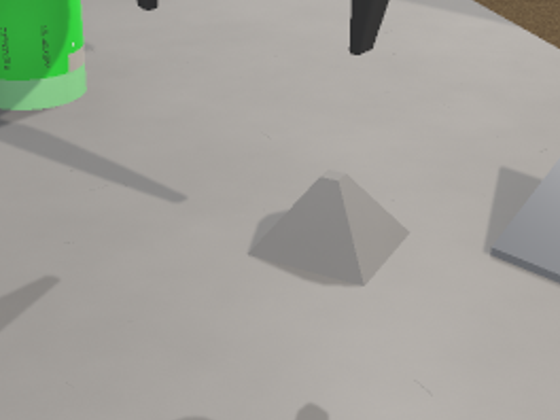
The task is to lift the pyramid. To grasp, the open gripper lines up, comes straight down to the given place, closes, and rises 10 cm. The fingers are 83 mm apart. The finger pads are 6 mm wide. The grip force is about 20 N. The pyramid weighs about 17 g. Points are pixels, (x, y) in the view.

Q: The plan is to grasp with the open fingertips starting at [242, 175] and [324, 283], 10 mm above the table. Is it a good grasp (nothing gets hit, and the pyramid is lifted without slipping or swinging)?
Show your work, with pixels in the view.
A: Way in: clear.
The fingers overlap it by 4 mm from their tips.
They meet a corner or a slope.
That's too steep for friction to hold.
Answer: No.
